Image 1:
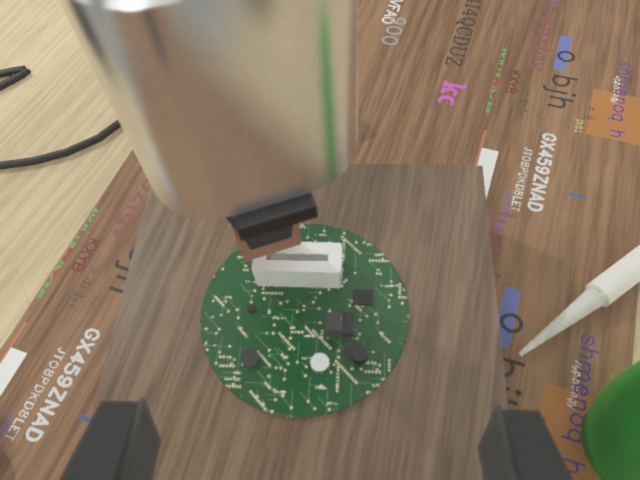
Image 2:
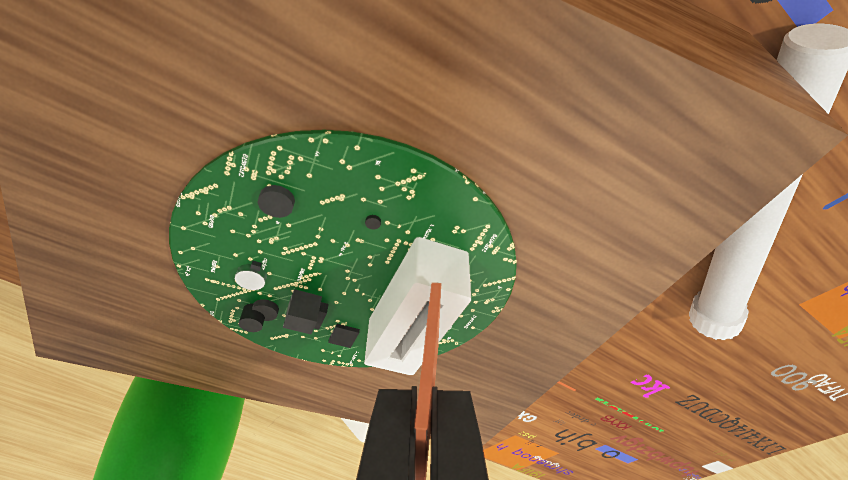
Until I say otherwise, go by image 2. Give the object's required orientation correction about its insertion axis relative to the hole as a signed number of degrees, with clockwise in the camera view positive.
22°
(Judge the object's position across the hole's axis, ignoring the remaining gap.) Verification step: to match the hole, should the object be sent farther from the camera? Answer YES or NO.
YES
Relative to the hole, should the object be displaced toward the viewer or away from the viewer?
Away from the viewer
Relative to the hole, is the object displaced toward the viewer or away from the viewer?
Toward the viewer
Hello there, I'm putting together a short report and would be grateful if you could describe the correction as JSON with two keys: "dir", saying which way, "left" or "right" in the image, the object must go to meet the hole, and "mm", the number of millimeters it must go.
{"dir": "left", "mm": 5}
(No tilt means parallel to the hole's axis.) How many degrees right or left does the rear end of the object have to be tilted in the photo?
5° right.
